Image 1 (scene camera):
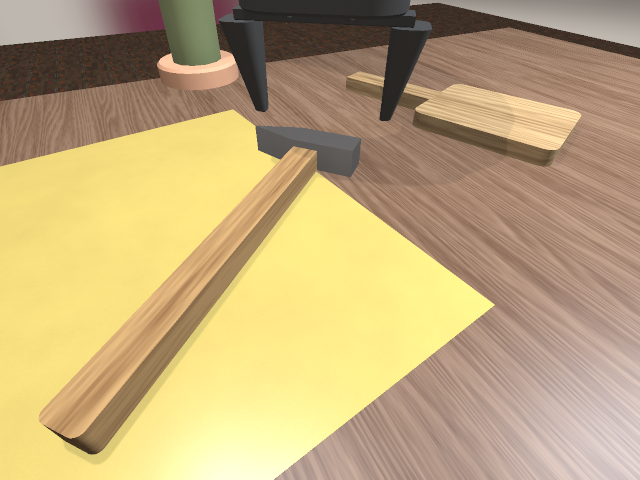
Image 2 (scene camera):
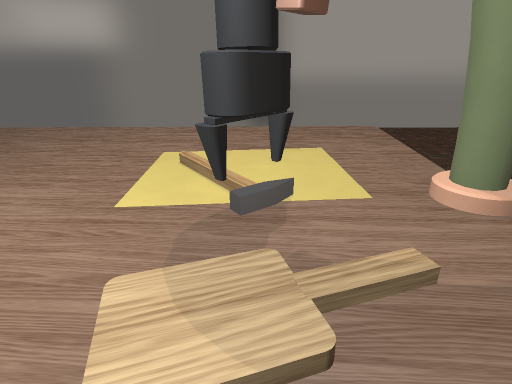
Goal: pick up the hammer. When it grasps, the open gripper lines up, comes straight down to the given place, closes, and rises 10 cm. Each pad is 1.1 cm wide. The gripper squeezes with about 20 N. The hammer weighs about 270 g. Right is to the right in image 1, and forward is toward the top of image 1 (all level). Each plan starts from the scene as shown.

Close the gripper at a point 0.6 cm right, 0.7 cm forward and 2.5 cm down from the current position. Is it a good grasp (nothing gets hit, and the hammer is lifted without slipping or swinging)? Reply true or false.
false

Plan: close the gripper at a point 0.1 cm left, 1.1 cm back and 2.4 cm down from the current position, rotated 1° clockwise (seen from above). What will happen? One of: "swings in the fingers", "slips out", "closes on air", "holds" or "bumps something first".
slips out

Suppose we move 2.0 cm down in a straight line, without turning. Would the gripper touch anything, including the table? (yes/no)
no

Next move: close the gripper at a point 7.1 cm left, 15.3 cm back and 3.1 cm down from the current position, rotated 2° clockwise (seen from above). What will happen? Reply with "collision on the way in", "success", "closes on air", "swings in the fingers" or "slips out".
swings in the fingers

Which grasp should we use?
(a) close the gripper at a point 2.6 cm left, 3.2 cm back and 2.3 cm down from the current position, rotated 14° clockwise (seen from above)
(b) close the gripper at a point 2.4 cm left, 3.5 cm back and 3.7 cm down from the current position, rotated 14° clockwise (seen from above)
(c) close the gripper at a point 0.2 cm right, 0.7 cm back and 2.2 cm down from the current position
(b)

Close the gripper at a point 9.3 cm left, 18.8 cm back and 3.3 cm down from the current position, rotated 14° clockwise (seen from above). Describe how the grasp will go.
It swings in the fingers, since they grip too far from its center of mass.

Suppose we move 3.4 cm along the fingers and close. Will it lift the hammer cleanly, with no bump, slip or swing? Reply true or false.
true

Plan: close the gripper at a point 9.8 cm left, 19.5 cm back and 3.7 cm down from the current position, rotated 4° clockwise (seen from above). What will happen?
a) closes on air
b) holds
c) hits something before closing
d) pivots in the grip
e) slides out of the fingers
e

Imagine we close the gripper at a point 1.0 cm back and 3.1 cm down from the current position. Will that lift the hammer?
Yes

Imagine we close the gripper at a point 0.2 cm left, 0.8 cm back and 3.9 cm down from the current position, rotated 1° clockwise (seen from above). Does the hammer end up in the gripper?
Yes

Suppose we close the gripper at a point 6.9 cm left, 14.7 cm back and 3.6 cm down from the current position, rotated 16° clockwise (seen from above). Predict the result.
It swings in the fingers, since they grip too far from its center of mass.

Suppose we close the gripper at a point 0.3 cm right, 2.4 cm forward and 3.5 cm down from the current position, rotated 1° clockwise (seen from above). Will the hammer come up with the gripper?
No

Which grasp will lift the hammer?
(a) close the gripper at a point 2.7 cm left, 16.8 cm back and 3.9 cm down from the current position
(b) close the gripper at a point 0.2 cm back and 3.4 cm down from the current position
(b)

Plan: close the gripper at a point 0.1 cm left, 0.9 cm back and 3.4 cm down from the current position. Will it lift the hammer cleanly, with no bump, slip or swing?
Yes
